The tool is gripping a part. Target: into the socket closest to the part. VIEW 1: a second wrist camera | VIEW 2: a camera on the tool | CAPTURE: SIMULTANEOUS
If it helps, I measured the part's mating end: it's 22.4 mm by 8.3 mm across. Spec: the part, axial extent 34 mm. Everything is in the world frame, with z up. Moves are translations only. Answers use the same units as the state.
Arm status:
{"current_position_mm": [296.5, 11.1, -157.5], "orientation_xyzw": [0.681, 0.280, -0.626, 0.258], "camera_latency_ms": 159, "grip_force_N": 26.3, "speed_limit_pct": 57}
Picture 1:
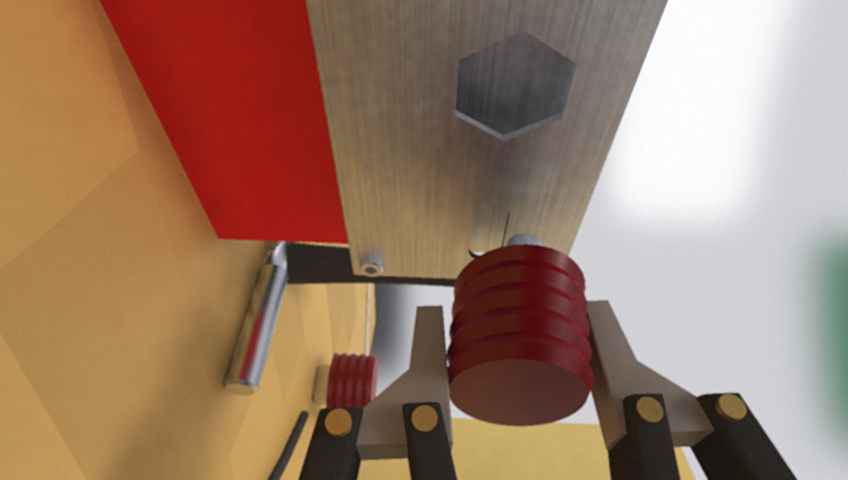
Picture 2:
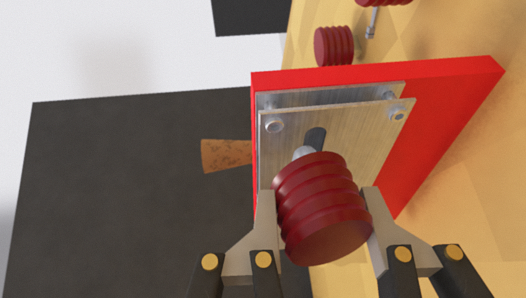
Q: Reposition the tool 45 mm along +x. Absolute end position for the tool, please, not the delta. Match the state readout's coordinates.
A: [341.5, 11.1, -157.5]
